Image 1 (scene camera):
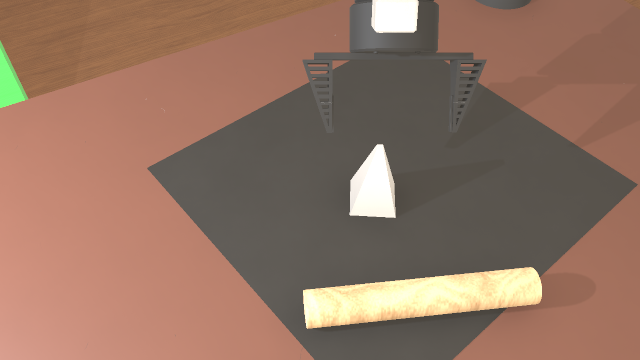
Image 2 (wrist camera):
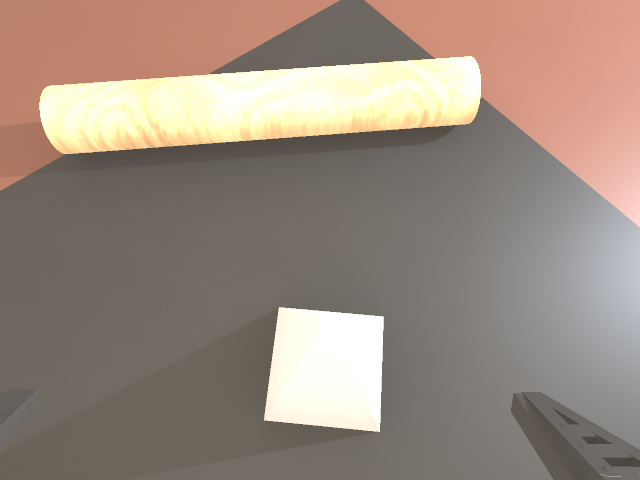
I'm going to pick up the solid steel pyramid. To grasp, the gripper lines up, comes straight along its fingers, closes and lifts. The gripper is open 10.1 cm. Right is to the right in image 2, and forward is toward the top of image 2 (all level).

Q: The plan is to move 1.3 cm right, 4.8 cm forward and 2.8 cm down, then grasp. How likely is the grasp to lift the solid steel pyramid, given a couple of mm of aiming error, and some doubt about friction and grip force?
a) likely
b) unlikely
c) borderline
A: c

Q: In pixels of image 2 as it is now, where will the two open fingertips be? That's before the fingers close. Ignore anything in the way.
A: (173, 243) and (489, 244)

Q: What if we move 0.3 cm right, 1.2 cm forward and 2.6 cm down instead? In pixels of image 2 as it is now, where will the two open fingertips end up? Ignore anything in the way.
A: (117, 360) and (477, 362)

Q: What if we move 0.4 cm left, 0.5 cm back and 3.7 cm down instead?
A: (98, 425) and (447, 427)

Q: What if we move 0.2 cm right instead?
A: (50, 398) and (520, 401)

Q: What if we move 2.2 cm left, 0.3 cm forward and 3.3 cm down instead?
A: (37, 394) and (387, 397)

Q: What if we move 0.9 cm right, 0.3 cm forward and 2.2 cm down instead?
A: (127, 391) and (508, 394)
